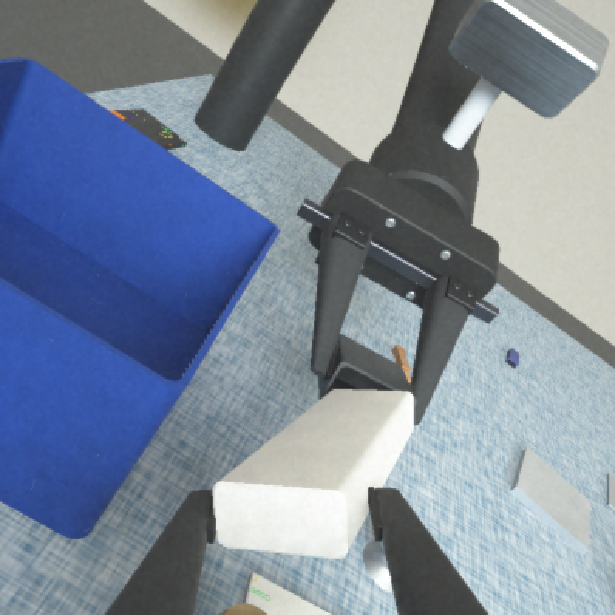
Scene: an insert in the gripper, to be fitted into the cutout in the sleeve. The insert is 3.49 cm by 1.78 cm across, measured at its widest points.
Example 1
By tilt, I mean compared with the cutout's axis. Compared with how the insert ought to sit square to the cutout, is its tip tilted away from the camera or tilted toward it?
Away from the camera
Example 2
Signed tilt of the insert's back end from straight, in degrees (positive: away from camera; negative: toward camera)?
-13°
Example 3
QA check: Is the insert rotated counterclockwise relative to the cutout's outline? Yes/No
Yes
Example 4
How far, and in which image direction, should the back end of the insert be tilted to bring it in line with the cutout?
15° to the right
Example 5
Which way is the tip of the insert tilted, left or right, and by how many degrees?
Right, 15 degrees
